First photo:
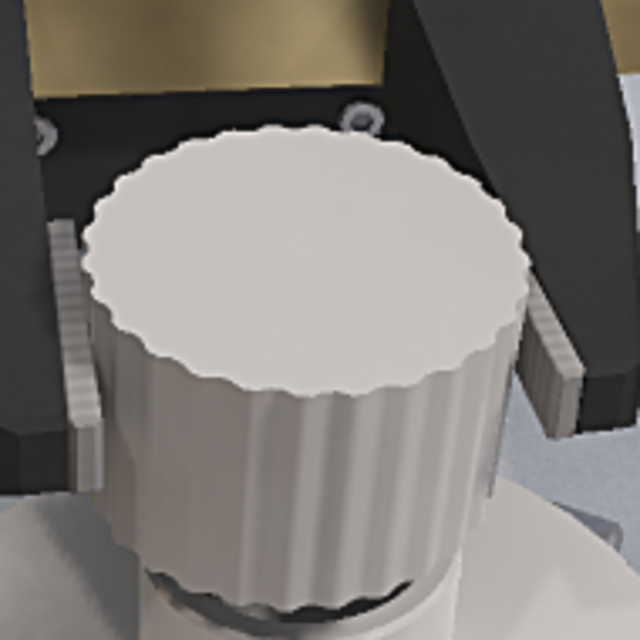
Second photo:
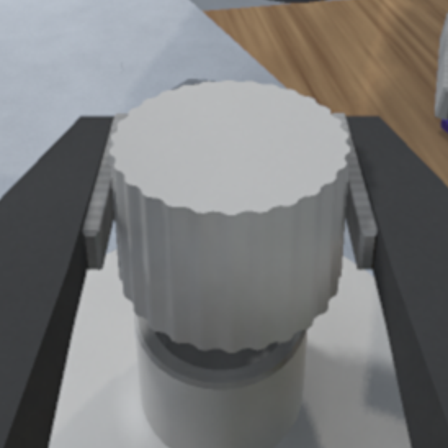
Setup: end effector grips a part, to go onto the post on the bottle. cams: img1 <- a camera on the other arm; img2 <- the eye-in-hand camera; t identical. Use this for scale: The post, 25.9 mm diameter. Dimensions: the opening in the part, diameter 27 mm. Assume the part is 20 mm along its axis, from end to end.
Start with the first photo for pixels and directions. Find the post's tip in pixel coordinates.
(303, 527)
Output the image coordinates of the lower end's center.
(293, 451)
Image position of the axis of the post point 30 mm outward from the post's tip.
(323, 211)
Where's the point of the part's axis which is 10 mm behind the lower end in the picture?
(301, 353)
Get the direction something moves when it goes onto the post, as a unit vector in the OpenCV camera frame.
[-0.11, 0.88, 0.47]
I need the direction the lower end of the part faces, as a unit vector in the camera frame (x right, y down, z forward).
[-0.14, 0.84, 0.53]
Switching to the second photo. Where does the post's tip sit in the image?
(221, 302)
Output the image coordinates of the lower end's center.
(230, 256)
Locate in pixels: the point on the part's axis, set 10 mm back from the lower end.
(230, 198)
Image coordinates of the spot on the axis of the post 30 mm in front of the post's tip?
(220, 135)
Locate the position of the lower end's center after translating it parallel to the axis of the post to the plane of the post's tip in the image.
(230, 299)
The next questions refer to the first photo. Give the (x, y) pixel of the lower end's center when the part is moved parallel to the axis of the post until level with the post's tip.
(288, 534)
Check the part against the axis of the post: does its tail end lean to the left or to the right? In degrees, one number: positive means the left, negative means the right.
-1
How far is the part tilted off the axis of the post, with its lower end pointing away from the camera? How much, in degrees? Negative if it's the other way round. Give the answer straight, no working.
+4
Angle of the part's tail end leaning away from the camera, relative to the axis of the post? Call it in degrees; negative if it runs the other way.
-4
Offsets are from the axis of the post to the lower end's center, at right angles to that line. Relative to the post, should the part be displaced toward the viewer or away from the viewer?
Away from the viewer
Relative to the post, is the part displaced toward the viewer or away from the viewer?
Toward the viewer
